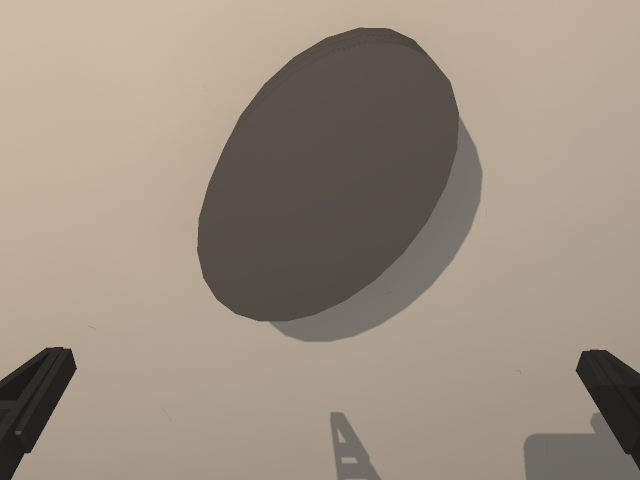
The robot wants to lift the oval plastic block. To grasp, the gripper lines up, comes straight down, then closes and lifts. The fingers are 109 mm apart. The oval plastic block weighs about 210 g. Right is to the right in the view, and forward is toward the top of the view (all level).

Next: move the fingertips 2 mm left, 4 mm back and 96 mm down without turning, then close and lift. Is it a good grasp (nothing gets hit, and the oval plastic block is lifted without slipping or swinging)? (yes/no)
yes

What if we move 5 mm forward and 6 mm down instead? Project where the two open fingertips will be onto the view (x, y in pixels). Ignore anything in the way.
[79, 321] and [572, 324]

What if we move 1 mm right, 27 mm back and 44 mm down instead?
[153, 325] and [499, 327]

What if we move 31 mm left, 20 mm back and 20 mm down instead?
[4, 363] and [412, 365]

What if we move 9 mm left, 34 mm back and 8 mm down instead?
[80, 434] and [498, 435]

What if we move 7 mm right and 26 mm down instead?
[139, 287] and [560, 290]
